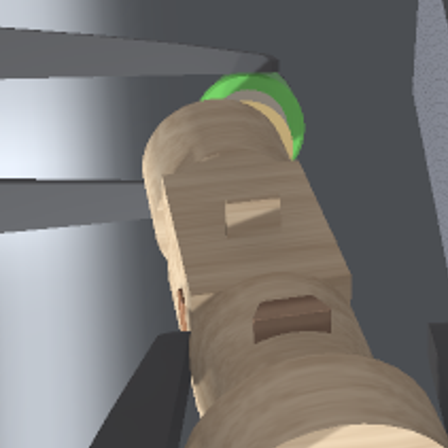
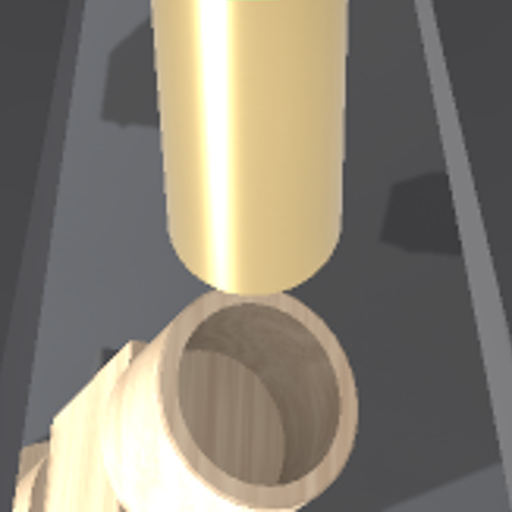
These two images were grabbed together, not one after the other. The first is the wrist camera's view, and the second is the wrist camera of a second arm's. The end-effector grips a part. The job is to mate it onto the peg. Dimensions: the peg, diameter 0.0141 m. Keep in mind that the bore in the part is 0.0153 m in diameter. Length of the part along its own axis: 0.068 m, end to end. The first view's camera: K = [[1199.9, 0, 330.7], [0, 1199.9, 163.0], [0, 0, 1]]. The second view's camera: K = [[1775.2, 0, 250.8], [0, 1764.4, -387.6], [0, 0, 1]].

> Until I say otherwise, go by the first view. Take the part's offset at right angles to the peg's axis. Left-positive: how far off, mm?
4 mm

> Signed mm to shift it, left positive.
-4 mm

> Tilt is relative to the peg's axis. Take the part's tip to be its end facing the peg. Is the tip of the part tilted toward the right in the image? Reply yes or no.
no

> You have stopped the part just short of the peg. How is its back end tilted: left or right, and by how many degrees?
Right, 10.5°

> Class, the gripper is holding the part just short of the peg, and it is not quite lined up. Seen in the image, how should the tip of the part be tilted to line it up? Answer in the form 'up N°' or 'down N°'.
down 21.9°

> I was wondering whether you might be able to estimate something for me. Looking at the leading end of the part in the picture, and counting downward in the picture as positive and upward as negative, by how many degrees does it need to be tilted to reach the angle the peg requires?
+21.9°

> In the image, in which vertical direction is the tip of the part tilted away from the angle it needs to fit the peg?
Up
